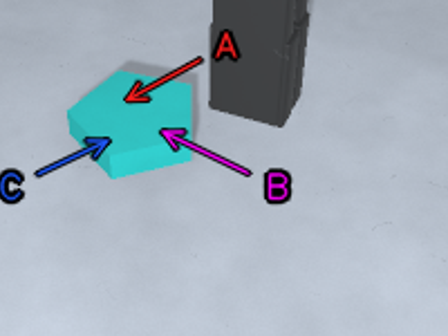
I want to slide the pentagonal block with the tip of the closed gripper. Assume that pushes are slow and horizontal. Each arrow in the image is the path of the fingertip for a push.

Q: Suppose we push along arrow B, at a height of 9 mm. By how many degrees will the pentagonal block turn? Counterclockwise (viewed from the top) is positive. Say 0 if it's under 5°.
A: 0
